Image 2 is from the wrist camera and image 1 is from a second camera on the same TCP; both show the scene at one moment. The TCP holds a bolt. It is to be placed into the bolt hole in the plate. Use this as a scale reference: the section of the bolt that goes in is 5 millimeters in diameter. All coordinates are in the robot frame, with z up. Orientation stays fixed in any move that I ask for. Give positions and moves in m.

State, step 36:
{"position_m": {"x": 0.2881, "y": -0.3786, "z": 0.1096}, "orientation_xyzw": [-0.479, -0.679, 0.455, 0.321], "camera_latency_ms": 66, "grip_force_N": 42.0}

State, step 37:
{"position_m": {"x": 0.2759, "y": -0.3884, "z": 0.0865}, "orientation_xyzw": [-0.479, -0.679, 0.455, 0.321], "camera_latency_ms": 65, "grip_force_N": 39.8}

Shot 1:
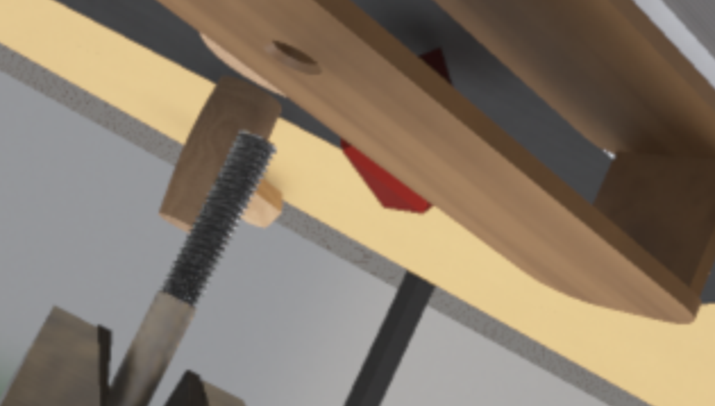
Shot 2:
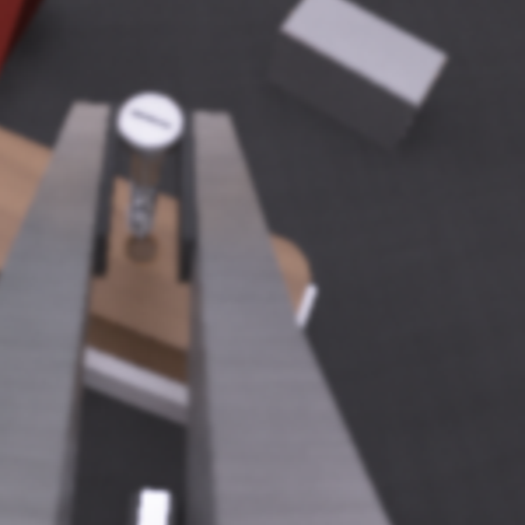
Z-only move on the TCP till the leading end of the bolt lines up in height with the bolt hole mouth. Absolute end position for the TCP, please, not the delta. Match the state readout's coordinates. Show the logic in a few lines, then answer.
Now at {"x": 0.2759, "y": -0.3884, "z": 0.0865}
Move by {"x": 0.0000, "y": 0.0000, "z": -0.0103}
x: 0.2759 + 0.0000 = 0.2759
y: -0.3884 + 0.0000 = -0.3884
z: 0.0865 - 0.0103 = 0.0762
Final answer: {"x": 0.2759, "y": -0.3884, "z": 0.0762}
